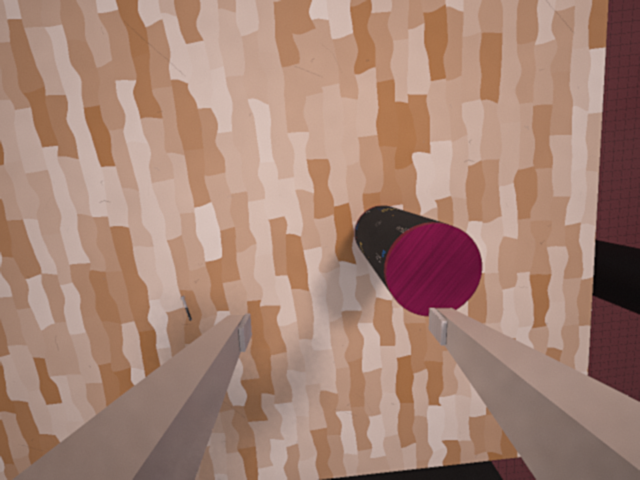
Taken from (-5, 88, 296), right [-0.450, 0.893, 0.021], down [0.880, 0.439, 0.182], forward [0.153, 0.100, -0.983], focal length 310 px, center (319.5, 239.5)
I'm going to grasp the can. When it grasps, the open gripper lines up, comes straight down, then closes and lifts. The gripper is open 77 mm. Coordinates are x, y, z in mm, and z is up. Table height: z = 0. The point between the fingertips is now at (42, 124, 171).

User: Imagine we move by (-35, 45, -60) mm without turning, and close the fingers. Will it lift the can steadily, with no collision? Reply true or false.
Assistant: true
